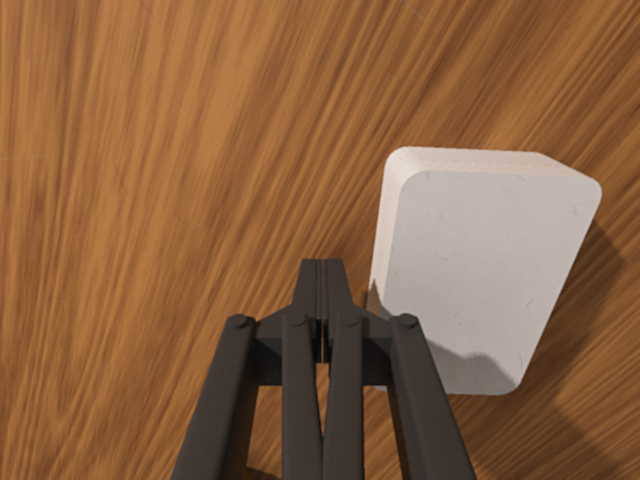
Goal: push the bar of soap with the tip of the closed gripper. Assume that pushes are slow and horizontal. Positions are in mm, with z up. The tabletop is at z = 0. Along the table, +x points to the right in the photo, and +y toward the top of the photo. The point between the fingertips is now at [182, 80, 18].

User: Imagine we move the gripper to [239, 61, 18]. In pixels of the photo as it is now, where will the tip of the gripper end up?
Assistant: [471, 321]

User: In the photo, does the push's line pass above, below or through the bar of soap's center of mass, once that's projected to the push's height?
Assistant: Below it

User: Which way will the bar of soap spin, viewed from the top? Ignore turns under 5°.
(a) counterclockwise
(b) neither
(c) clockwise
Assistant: a

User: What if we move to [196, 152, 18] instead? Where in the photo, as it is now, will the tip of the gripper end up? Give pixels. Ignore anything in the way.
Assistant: [375, 54]

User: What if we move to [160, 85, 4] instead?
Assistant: [265, 250]

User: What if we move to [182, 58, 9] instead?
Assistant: [321, 312]

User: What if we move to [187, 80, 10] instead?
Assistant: [336, 268]
